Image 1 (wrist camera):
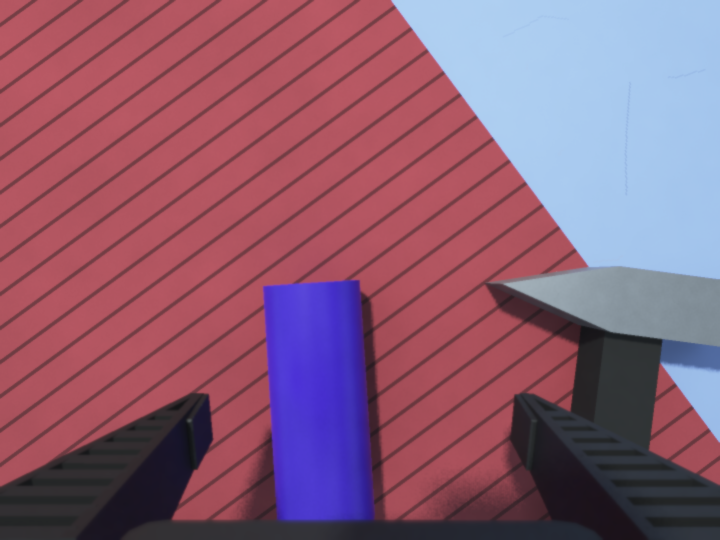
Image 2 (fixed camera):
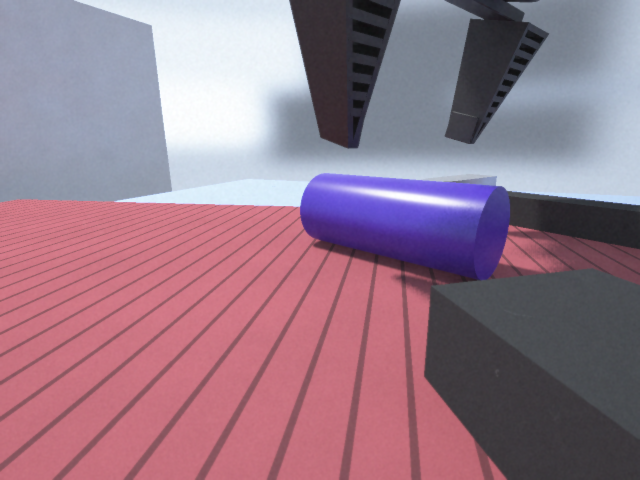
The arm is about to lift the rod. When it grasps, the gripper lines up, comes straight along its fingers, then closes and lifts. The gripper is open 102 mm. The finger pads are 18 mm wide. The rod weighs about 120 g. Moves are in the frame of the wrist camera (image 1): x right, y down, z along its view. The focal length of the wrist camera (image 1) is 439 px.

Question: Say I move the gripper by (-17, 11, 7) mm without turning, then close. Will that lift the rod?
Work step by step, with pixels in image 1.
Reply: Open fingertips: (169, 442) and (456, 442)
Their height above the table: 53 mm
Way in: clear.
Between the pads: nothing. They close 10 mm short of it.
Answer: No.
